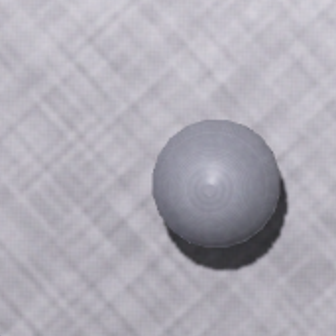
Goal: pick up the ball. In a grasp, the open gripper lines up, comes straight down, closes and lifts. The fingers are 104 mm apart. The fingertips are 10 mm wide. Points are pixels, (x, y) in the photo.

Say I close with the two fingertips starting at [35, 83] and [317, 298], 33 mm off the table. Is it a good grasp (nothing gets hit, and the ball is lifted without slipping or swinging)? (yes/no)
no
